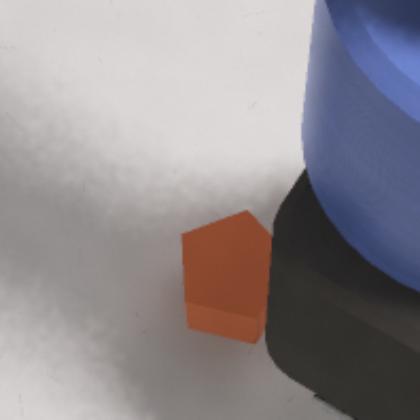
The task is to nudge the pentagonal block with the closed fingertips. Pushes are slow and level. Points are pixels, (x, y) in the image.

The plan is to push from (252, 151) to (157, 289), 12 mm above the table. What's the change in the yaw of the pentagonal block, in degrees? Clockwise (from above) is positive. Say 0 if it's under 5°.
-33
